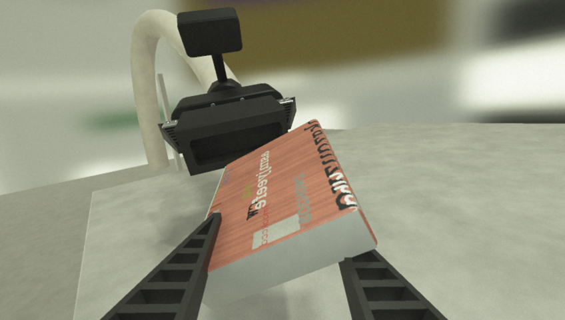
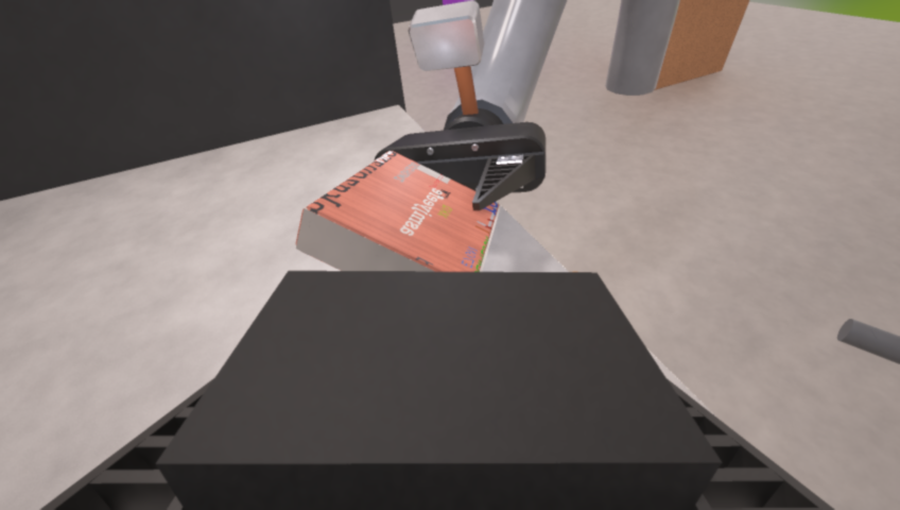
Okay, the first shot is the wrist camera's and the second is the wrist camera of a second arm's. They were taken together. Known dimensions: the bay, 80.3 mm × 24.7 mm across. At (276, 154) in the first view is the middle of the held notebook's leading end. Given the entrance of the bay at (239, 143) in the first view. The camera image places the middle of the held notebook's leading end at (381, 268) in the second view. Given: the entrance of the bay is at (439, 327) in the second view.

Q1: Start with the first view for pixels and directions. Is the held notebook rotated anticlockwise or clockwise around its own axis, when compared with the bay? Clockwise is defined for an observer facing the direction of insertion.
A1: anticlockwise
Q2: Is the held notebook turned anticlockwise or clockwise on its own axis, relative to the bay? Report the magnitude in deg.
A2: anticlockwise, 22°
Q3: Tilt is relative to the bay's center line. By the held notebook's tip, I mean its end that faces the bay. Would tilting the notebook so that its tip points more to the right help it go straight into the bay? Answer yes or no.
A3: no
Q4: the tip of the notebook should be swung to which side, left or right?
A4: left
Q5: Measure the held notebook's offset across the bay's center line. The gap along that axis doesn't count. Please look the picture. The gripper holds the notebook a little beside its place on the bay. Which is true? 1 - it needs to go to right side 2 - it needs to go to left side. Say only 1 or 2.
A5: 2
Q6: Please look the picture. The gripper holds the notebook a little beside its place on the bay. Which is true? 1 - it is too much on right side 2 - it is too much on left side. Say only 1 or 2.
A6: 1
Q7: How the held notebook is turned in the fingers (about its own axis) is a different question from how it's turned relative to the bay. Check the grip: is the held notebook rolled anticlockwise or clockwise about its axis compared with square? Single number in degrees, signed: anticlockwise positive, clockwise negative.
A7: +30
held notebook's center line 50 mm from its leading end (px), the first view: (275, 194)
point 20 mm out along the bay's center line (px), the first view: (241, 152)
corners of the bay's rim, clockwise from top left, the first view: (188, 141), (281, 121), (284, 146), (197, 166)
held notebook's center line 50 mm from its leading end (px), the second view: (416, 221)
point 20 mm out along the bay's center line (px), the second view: (439, 292)
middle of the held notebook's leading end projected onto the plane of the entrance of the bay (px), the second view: (365, 327)
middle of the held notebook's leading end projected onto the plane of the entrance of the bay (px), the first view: (266, 137)
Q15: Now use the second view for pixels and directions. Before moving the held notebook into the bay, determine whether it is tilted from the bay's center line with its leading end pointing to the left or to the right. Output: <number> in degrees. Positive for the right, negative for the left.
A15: -13
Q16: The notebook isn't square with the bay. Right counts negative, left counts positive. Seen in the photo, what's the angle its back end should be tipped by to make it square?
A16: 13°
